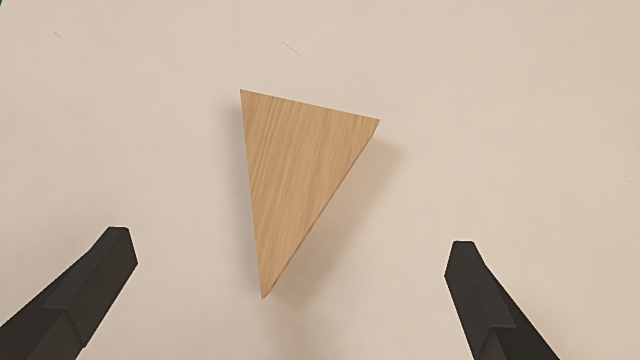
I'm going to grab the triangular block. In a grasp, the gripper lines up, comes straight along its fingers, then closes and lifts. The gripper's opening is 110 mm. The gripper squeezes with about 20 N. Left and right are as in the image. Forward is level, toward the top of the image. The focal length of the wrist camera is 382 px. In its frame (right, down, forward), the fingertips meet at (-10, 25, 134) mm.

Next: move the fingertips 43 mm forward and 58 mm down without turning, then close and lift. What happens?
It's held firmly, and lifts cleanly.

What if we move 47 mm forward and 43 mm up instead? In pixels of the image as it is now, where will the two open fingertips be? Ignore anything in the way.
(70, 64) and (492, 80)

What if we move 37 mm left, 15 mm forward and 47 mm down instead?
(107, 213) and (336, 223)

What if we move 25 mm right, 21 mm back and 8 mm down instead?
(210, 305) and (513, 318)

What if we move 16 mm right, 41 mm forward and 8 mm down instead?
(193, 139) and (475, 150)

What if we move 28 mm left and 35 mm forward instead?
(67, 148) and (367, 160)

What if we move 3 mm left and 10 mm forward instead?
(129, 216) and (438, 229)

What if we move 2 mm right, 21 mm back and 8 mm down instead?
(145, 304) and (450, 317)

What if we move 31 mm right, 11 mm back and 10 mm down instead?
(227, 276) and (523, 288)
